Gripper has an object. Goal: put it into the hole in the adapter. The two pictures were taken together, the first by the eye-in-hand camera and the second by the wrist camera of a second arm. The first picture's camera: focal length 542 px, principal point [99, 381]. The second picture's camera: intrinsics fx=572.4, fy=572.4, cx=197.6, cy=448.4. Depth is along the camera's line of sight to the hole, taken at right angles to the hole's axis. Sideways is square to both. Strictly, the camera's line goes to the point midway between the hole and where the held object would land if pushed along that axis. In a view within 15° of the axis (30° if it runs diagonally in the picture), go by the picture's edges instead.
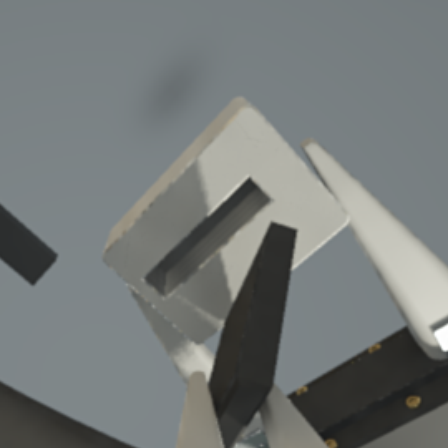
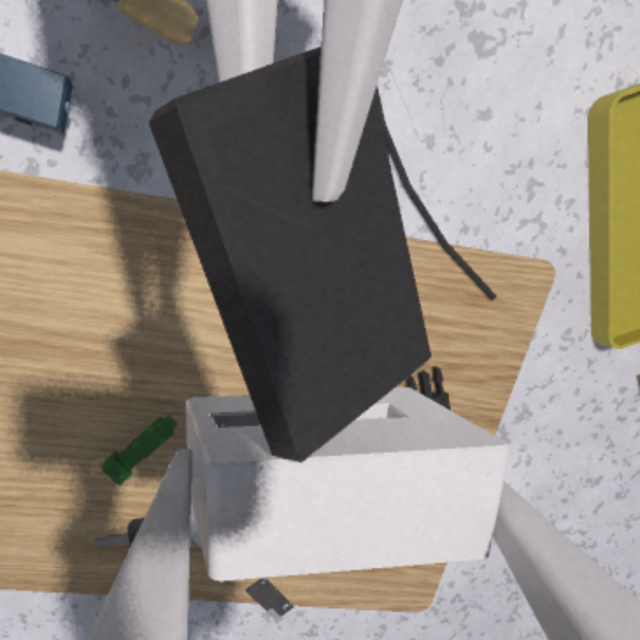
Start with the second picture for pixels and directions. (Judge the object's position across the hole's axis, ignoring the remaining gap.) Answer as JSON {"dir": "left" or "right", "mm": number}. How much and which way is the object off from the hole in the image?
{"dir": "right", "mm": 9.8}
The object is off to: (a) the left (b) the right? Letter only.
b
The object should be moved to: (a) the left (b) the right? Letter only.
a
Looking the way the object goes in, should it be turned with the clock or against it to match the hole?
With it
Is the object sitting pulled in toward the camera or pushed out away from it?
Pulled in toward the camera, 14.8 mm.
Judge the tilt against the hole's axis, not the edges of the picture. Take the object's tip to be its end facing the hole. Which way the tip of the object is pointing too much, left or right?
It points too much to the right.
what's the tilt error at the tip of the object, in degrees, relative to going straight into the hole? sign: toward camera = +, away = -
-10°
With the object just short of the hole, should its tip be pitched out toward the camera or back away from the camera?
Out toward the camera
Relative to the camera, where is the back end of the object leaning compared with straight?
Toward the camera
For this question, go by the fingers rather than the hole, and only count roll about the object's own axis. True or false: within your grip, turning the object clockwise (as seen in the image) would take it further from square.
True
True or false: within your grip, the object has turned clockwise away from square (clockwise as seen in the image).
True
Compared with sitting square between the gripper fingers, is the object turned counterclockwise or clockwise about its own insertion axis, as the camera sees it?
Clockwise
